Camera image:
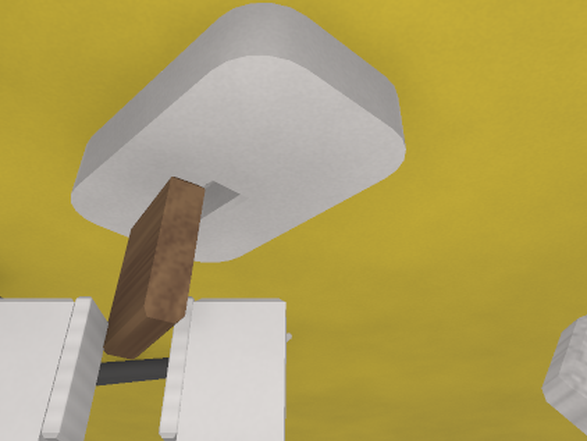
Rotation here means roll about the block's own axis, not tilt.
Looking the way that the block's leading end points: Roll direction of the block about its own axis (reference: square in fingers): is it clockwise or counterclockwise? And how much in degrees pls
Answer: 32° clockwise
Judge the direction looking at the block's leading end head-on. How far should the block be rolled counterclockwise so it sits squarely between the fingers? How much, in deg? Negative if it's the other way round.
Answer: -32
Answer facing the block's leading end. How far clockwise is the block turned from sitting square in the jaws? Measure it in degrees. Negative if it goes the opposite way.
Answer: -32
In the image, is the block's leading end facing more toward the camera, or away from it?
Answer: away
